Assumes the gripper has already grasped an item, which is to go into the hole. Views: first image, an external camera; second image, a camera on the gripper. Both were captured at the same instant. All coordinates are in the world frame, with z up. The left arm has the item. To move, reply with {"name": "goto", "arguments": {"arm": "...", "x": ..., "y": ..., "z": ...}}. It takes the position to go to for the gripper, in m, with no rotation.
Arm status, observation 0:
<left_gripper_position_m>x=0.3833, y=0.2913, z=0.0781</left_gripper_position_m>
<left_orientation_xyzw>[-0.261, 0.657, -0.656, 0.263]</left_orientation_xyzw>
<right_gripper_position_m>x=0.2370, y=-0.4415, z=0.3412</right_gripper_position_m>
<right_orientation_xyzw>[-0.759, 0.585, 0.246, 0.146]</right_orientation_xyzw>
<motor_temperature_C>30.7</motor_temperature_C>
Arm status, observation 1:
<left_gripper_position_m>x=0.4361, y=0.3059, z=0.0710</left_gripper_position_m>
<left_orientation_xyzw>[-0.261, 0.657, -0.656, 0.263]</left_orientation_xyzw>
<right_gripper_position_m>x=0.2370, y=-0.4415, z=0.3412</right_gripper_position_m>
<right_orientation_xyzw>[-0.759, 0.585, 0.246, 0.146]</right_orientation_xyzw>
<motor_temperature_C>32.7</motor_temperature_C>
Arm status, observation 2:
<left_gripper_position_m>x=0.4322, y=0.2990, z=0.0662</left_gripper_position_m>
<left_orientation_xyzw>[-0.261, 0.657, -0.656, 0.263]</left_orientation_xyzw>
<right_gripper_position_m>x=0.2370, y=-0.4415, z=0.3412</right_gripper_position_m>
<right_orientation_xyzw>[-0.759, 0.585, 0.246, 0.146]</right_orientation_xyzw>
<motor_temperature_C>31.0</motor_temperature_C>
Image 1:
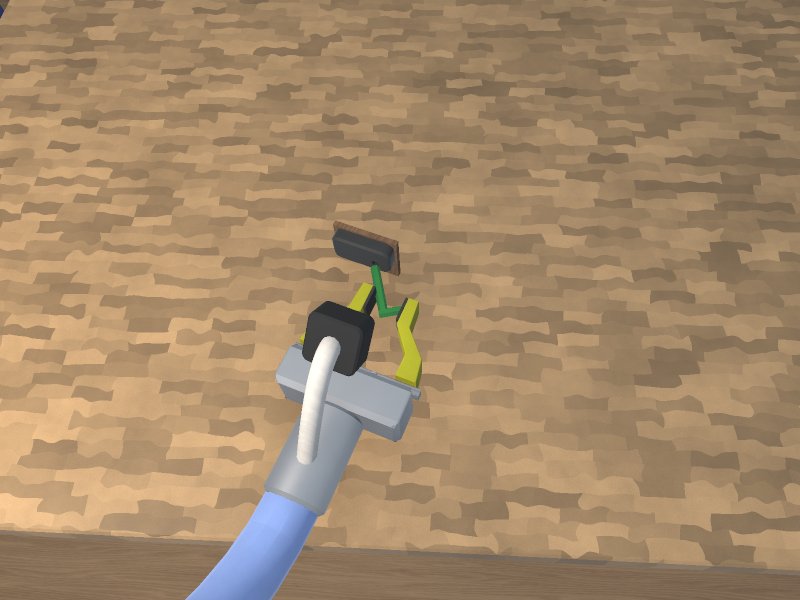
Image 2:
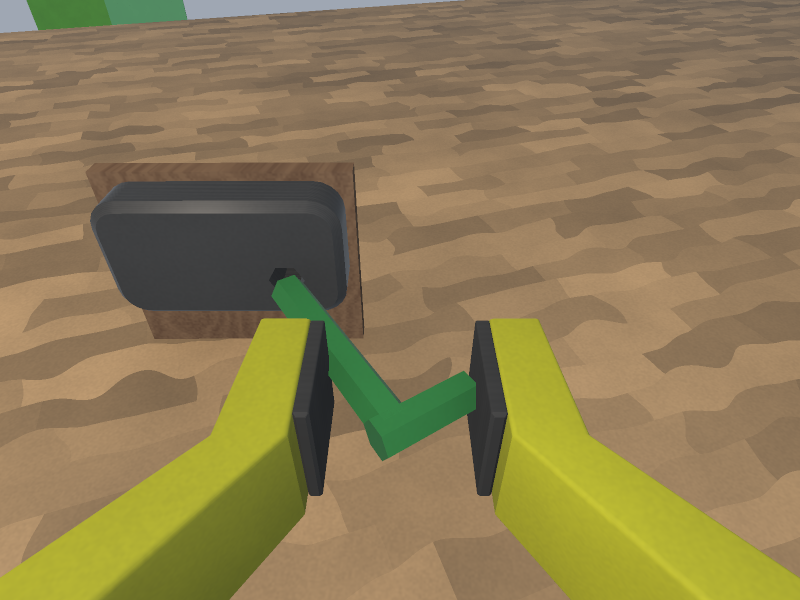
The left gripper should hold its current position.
{"name": "goto", "arguments": {"arm": "left", "x": 0.4322, "y": 0.2990, "z": 0.0662}}
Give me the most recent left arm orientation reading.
[-0.261, 0.657, -0.656, 0.263]
